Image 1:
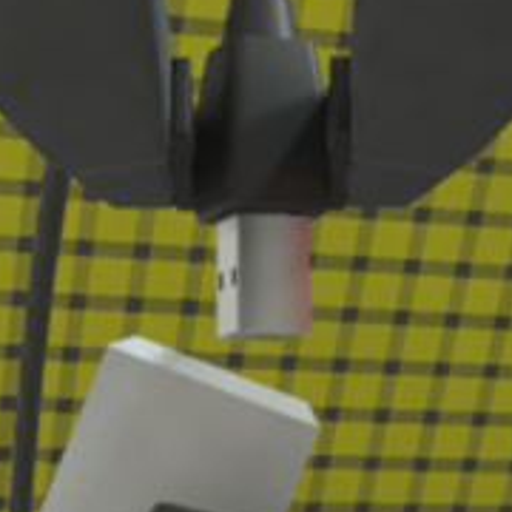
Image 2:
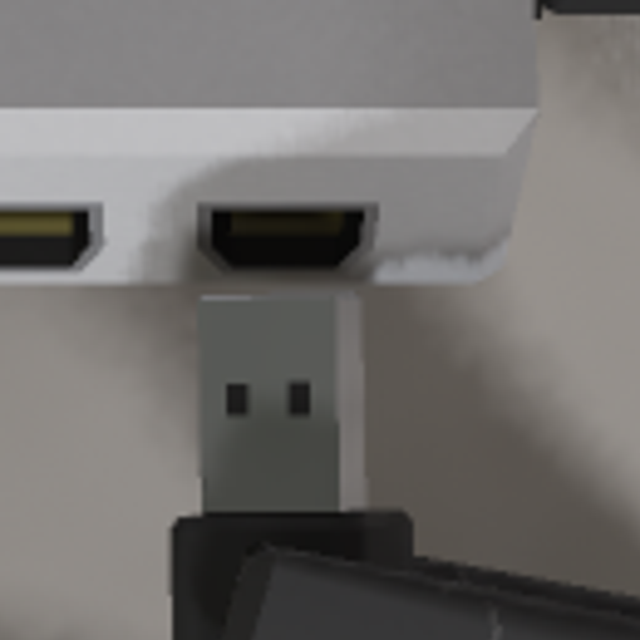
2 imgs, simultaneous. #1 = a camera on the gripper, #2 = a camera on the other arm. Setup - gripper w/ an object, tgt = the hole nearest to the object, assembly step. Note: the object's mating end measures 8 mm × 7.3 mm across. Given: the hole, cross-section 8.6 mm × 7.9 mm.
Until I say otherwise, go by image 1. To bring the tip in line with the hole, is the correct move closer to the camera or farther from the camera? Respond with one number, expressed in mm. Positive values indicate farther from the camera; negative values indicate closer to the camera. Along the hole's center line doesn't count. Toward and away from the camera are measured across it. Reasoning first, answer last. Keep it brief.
Image 1: tip at (261,337), hole at (203,372)
Image 2: tip at (288,296), hole at (286,238)
Let g be the gap along the axis, d the offset away from image 1's camera, and s the offset to the right in image 1
s ≈ 4.1 mm
In image 1 it looks 5.4 mm out along the axis: 1.0 g - 0.08 d = 5.4
In image 2 it looks 0.1 mm across the axis (right is positive): -1.0 d - 0.02 s = 0.1
Solving: g = 5.4 mm, d = -0.2 mm
So: 0.2
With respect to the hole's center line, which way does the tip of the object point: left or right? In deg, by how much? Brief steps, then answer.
Tip at (261,337)
20 mm back along its center line: (260,141)
If it were straight, that would be at (333,154)
The difference has a component of 72.7 px left
At about 9.86 px/mm, that's 72.7 / 9.86 = 7.4 mm
Its back end leans asin(7.4 / 20) = 22° that way, so its tip points right
So: Right, 22°
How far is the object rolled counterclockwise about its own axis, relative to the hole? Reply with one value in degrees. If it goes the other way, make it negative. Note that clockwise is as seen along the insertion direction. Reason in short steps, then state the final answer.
Across its tip, its midline runs from (227,336) to (295,338)
Matched to the hole, that would run from (225,337) to (298,337)
So it's rolled about 22° counterclockwise
So: 22
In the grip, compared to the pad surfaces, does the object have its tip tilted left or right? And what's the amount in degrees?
0°
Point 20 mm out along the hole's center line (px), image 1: (275,189)
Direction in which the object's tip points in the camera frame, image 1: [0.00, 0.99, -0.13]
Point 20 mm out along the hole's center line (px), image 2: (291,571)
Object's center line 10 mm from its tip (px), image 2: (292,477)
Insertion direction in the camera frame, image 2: [0.00, -0.89, 0.45]
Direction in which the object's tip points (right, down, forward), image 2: [-0.02, -1.00, 0.09]
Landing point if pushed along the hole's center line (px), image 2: (287,207)
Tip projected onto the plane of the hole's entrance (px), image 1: (241,388)
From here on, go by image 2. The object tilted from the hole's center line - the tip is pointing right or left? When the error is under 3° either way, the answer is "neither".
neither
